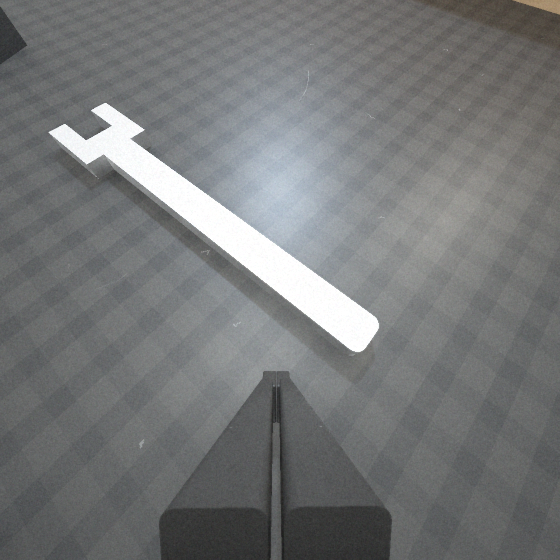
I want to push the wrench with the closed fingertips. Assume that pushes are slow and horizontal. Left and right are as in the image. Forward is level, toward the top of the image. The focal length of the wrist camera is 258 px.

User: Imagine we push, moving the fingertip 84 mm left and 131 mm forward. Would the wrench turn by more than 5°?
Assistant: No

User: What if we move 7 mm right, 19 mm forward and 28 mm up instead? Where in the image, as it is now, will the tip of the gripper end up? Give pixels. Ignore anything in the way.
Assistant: (292, 340)

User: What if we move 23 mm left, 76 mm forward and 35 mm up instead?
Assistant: (234, 229)

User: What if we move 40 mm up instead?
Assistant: (276, 382)
